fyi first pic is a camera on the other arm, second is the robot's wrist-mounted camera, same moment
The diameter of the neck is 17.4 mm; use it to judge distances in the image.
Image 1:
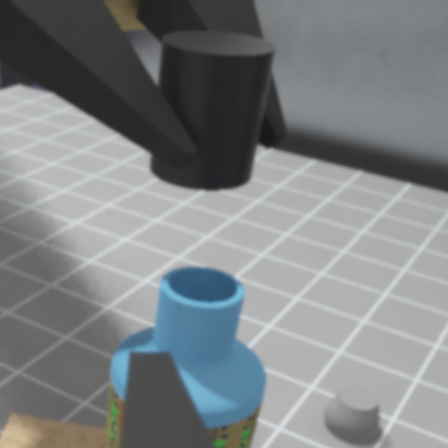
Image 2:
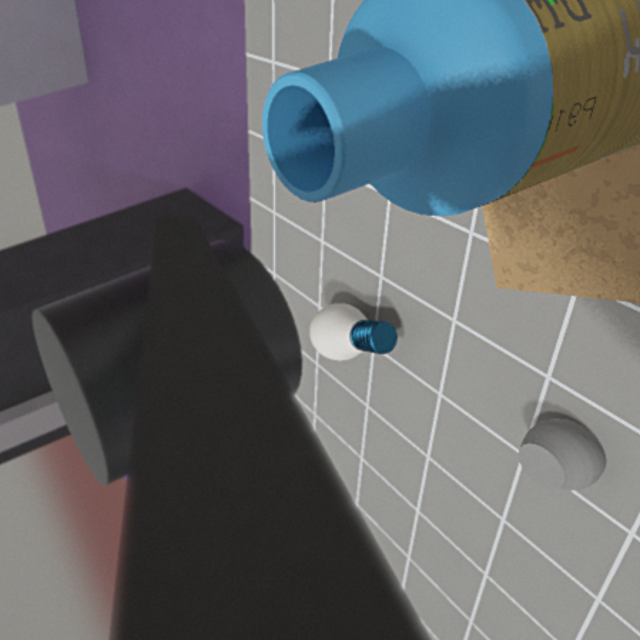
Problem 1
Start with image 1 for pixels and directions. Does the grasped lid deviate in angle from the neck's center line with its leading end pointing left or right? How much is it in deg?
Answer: 0°

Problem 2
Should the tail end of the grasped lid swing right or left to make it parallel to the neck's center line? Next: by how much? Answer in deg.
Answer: 0°

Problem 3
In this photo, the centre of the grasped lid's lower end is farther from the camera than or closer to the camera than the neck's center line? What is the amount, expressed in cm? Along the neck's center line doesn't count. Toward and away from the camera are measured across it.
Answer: 1.92 cm farther

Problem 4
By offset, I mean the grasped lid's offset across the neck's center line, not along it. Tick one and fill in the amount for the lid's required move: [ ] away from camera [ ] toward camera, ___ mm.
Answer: Toward camera, 19.2 mm
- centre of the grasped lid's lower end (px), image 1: (200, 172)
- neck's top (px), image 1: (202, 285)
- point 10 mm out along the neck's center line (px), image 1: (210, 239)
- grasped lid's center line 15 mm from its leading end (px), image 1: (210, 97)
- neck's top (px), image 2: (298, 140)
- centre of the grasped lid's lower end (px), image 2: (249, 320)
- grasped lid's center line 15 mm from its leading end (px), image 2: (143, 365)
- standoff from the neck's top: 1.60 cm
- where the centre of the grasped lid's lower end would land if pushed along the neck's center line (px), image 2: (352, 278)
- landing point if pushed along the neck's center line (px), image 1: (189, 242)
